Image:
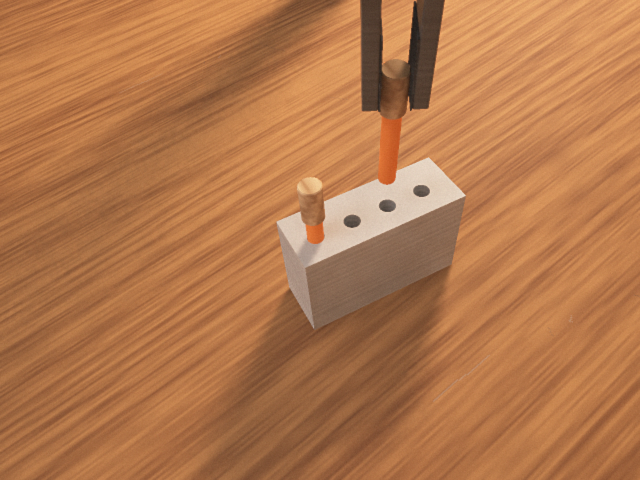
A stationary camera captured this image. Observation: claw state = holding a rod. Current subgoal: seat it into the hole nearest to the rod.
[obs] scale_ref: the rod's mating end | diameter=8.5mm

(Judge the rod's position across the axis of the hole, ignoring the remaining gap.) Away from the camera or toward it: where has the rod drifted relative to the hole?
Toward it
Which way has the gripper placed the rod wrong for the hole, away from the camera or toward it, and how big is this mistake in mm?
Toward the camera, 1.4 mm.
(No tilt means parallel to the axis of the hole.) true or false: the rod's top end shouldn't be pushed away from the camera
false
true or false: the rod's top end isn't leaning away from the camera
true
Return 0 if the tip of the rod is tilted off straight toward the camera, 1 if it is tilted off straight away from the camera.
1
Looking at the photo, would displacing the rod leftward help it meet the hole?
No
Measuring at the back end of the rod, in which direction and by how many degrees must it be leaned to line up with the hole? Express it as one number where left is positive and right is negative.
+2°
